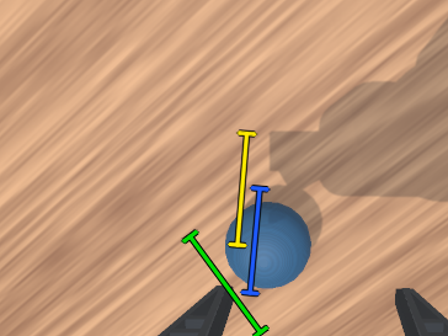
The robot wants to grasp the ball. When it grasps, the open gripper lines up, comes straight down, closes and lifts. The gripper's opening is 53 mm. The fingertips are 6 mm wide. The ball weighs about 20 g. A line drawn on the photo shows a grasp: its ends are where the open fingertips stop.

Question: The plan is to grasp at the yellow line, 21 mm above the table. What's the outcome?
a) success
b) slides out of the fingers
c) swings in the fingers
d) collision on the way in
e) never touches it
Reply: d
